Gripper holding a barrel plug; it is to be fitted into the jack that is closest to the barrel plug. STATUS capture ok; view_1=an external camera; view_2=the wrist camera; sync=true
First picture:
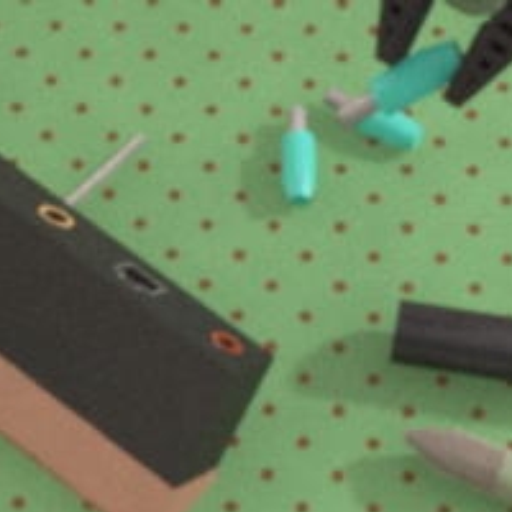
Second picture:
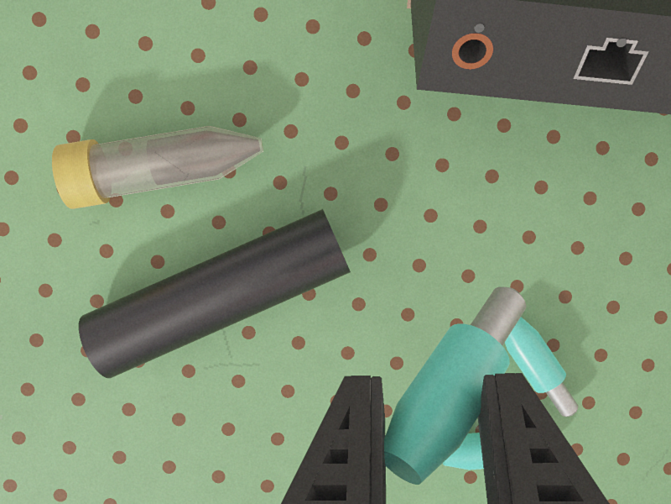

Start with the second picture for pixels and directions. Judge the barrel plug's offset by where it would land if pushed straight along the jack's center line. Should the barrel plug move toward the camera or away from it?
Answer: toward
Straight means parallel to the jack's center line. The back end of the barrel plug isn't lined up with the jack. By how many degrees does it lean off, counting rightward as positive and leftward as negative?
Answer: -32°
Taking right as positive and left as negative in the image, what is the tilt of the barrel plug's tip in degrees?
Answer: 32°
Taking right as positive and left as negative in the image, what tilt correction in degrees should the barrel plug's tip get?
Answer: -32°
